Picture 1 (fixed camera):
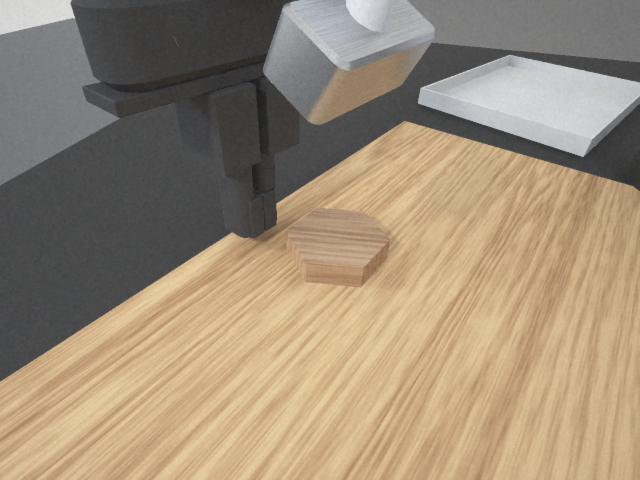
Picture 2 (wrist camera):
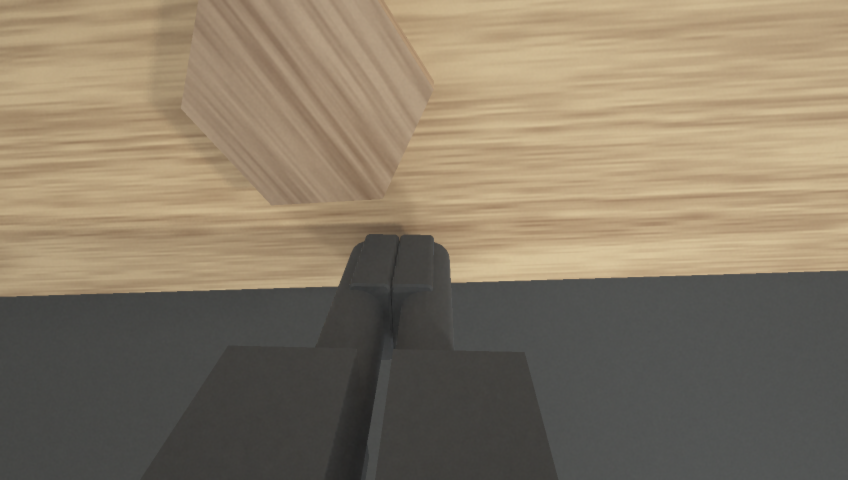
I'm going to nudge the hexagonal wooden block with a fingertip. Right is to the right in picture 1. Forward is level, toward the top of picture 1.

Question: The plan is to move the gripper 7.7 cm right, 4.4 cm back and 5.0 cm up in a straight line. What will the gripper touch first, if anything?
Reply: Nothing
